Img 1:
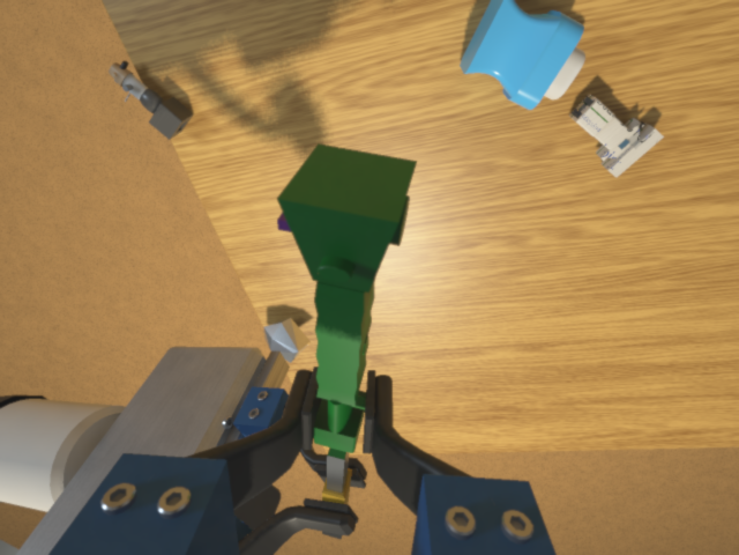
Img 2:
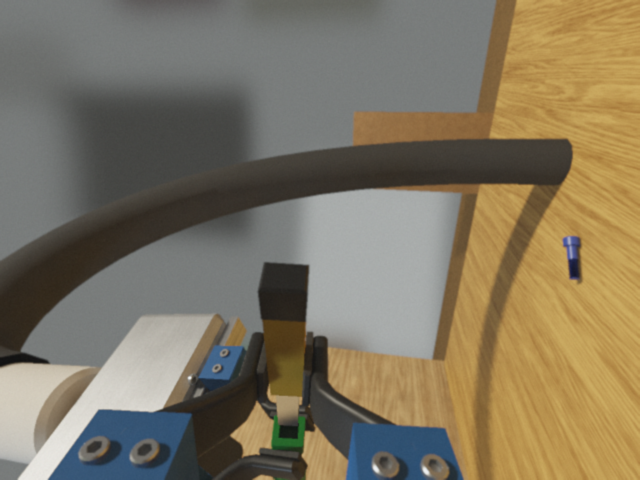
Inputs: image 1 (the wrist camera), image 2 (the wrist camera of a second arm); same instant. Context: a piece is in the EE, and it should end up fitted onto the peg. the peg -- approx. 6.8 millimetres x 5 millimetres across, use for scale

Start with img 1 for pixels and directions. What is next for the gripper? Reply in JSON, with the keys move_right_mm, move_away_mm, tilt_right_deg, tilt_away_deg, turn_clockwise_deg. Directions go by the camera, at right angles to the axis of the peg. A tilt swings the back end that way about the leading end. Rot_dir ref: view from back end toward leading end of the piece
{"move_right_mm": 0.0, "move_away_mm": 0.2, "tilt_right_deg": 0, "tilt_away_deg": 0, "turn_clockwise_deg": 0}
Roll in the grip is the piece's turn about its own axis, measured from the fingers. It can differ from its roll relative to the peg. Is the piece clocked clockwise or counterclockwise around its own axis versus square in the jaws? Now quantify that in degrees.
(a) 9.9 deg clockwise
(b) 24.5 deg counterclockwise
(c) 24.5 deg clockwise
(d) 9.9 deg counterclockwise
a
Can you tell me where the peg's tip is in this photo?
(339, 445)
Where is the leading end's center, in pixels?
(340, 425)
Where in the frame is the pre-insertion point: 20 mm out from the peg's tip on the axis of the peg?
(340, 411)
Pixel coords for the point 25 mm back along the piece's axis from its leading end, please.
(343, 372)
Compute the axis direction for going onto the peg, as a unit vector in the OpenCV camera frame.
[-0.07, 0.72, 0.69]
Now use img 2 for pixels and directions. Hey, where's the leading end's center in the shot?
(288, 430)
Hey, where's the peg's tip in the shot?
(288, 417)
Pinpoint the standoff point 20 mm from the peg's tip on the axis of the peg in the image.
(289, 437)
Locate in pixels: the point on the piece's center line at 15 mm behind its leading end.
(289, 443)
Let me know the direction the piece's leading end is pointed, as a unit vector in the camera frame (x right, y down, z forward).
[0.05, -0.74, -0.68]
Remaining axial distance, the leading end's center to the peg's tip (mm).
12.7 mm
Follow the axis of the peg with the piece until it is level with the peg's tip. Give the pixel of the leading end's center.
(288, 417)
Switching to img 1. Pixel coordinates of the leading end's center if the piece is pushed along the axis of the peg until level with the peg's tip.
(339, 446)
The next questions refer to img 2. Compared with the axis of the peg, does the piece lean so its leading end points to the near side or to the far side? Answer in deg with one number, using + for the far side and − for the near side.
-0.1
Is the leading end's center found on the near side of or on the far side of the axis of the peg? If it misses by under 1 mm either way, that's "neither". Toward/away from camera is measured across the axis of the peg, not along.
neither
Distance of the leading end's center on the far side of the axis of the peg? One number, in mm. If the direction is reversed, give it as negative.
0.1
